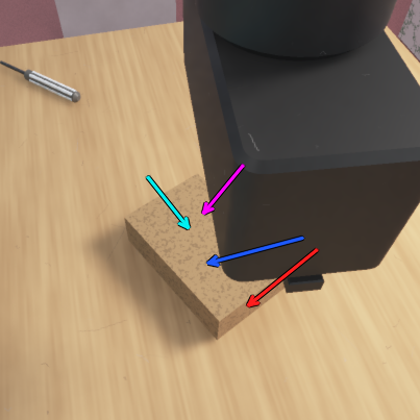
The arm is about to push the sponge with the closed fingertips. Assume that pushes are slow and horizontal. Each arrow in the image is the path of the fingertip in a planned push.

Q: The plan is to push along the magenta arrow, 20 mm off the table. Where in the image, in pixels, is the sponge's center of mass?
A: (206, 250)

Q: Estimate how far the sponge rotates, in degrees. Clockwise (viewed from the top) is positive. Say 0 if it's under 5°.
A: -13
